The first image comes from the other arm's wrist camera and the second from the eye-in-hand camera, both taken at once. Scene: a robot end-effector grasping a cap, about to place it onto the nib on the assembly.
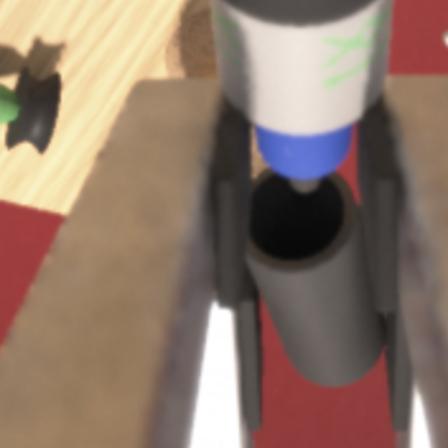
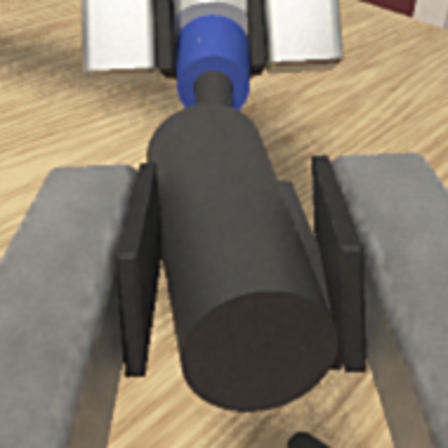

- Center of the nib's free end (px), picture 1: (304, 178)
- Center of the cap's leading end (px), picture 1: (294, 212)
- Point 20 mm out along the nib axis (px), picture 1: (306, 248)
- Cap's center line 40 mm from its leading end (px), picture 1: (332, 328)
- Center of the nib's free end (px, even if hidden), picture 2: (213, 118)
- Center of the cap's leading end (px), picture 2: (204, 153)
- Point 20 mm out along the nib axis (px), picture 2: (215, 190)
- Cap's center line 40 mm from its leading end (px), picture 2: (257, 344)
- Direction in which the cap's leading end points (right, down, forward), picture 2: [-0.11, -0.41, 0.91]
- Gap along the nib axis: 9.8 mm
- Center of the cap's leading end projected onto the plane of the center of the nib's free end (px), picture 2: (204, 120)
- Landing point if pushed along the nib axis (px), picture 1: (293, 176)
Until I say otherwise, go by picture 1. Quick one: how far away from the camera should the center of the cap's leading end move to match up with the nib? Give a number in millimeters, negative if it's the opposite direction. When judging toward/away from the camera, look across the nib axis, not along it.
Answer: -0.3
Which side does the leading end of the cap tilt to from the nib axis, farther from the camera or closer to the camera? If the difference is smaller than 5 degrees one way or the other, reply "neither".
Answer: neither
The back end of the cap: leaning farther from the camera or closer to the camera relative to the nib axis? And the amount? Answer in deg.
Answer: 0 degrees
